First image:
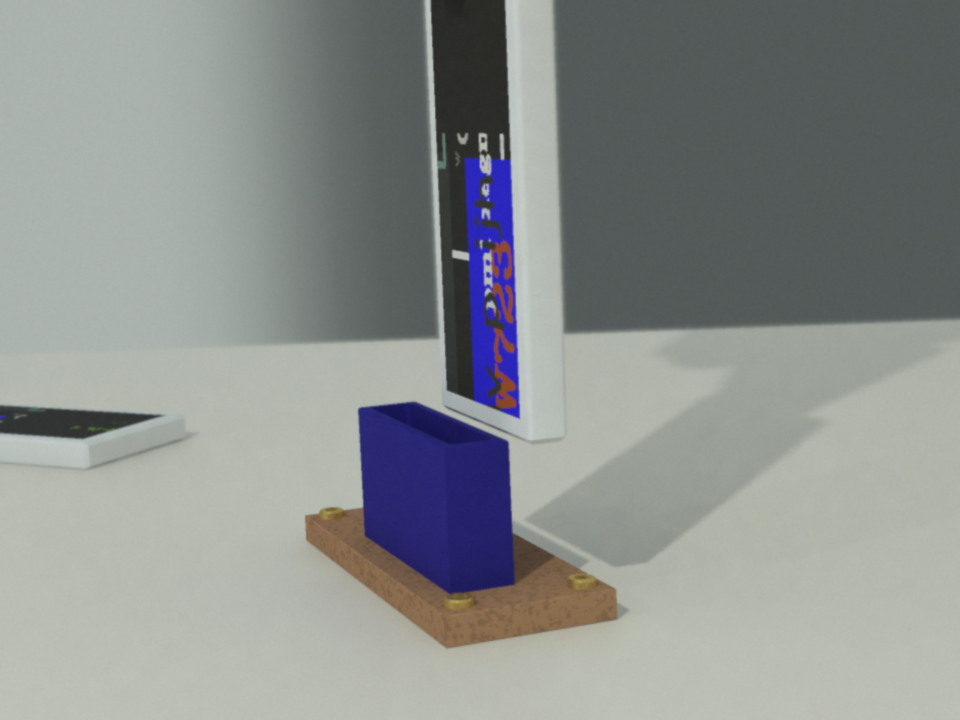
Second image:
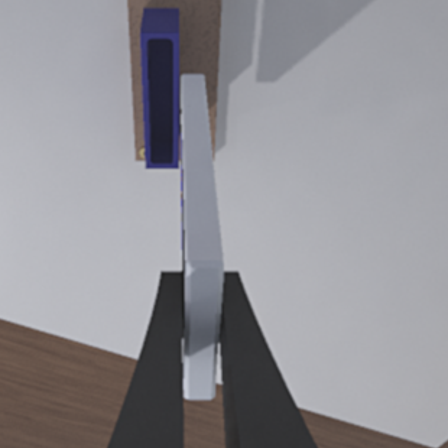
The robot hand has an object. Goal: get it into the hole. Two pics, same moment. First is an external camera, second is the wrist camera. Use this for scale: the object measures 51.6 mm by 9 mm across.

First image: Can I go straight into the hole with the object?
Not yet. Shift the object 16.2 mm left and 6.8 mm away from the camera. Then push it straight in.

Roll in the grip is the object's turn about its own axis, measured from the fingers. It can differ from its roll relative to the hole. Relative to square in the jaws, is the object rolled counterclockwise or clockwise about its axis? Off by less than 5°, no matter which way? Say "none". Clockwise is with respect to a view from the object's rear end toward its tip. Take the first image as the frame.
none
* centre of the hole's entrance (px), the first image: (428, 422)
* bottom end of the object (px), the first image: (501, 424)
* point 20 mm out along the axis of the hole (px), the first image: (424, 335)
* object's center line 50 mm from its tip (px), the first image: (492, 198)
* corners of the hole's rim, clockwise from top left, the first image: (370, 407), (409, 403), (494, 439), (450, 444)
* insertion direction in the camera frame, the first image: [0.04, 0.99, 0.15]
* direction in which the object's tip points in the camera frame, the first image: [0.04, 0.99, 0.15]
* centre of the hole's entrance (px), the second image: (161, 106)
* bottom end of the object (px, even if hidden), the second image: (191, 134)
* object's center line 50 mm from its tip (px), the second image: (194, 198)
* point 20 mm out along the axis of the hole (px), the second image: (159, 128)
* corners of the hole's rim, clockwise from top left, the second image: (146, 38), (173, 38), (173, 164), (150, 164)
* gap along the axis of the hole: 0.2 mm
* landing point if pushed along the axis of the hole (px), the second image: (191, 134)
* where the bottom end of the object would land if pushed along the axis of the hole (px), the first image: (501, 425)
